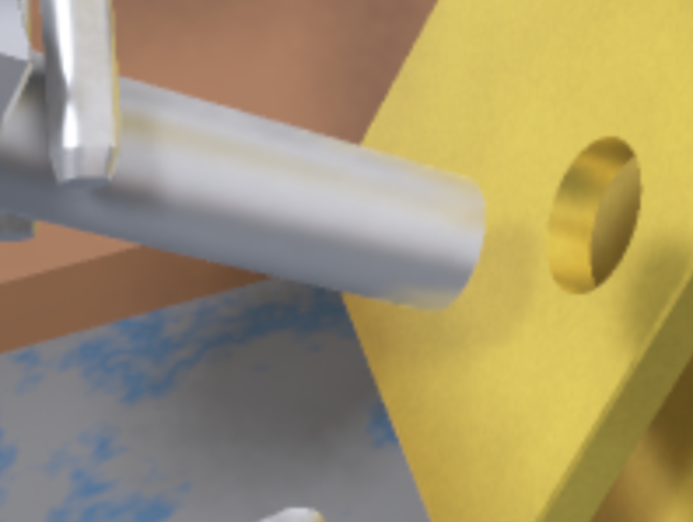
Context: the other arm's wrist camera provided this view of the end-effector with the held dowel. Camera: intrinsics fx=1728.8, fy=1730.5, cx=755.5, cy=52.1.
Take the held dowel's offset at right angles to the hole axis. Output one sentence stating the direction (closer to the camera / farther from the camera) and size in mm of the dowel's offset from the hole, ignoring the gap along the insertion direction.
The dowel is 3.1 mm farther from the camera.
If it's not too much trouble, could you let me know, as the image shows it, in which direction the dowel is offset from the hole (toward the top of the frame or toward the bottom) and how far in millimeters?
Toward the bottom of the frame, 5.9 mm
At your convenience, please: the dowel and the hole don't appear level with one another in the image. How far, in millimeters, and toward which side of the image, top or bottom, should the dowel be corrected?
Toward the top, 5.9 mm
